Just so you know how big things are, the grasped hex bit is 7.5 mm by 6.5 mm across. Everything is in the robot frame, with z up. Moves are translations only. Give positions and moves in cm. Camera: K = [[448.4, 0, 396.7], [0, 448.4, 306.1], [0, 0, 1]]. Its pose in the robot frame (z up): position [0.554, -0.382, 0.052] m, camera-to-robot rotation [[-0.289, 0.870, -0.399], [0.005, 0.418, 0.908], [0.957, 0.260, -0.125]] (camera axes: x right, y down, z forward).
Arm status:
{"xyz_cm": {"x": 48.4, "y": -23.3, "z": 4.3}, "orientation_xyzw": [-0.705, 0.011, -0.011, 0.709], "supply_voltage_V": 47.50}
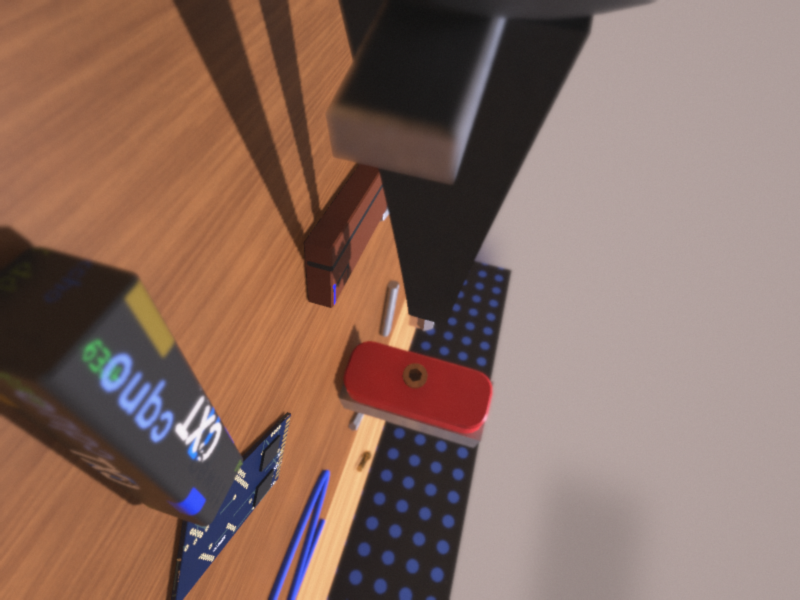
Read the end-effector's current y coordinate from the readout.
-23.3 cm
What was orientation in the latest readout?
[-0.705, 0.011, -0.011, 0.709]
